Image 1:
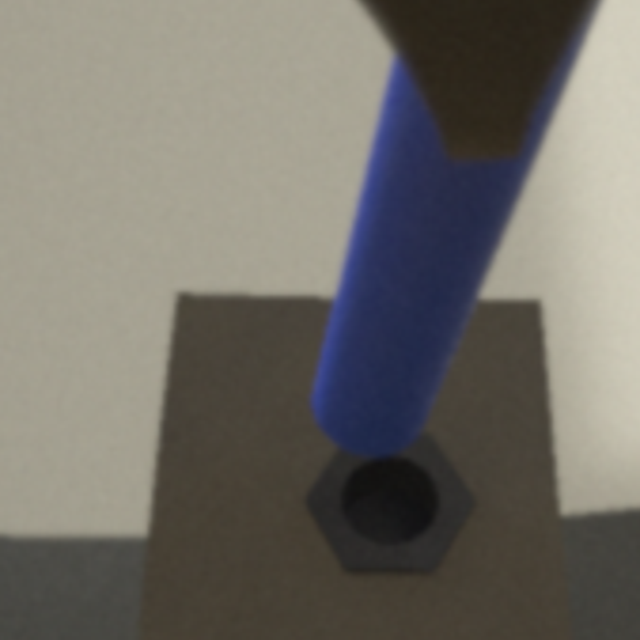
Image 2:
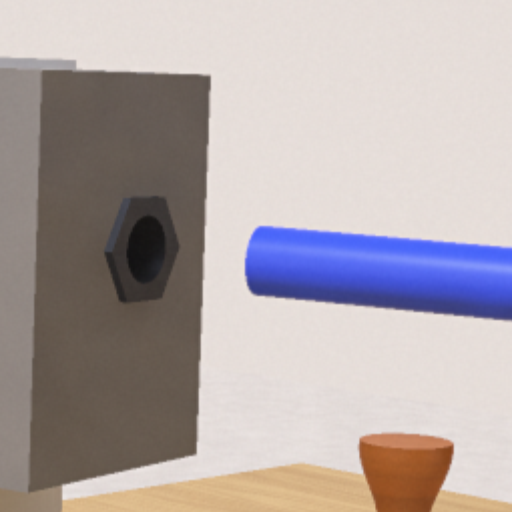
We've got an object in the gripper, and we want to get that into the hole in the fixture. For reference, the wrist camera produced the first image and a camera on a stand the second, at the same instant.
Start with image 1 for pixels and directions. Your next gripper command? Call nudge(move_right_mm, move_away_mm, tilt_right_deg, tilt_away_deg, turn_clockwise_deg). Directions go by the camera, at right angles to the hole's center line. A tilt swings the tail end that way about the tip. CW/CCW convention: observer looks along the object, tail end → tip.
nudge(3.4, -0.1, -8, 1, 0)
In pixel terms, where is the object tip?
(369,404)
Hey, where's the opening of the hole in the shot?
(390,499)
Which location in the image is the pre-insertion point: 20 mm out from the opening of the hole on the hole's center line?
(392,448)
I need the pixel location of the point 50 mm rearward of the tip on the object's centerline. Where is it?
(439,191)
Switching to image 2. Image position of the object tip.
(259,260)
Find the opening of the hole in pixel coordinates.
(146,249)
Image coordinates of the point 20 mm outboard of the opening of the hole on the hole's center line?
(216,255)
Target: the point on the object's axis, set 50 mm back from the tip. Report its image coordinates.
(464,279)
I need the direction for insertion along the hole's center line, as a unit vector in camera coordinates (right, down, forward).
[-0.85, -0.07, 0.52]
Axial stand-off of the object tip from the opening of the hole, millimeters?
34.0 mm
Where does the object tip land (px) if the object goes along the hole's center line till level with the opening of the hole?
(138,249)
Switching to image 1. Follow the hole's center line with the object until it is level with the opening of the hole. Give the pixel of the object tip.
(369,498)
